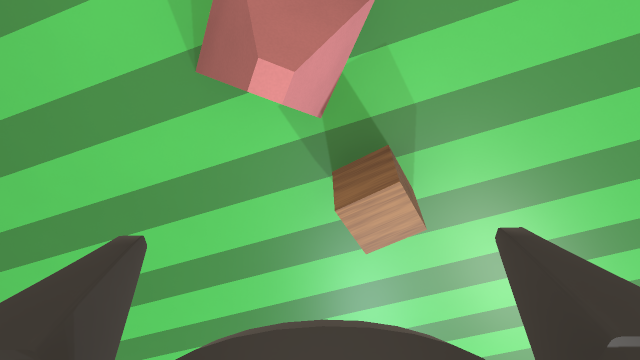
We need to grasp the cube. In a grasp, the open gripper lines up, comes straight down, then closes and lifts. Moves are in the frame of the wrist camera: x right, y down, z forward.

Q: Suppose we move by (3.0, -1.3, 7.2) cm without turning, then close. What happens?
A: It's held firmly, and lifts cleanly.

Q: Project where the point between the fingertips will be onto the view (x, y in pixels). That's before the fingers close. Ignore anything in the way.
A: (384, 185)

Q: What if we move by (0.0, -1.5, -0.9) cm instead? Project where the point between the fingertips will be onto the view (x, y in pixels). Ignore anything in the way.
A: (321, 183)

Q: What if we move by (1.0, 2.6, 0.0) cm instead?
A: (356, 328)

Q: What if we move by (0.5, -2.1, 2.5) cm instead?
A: (336, 165)
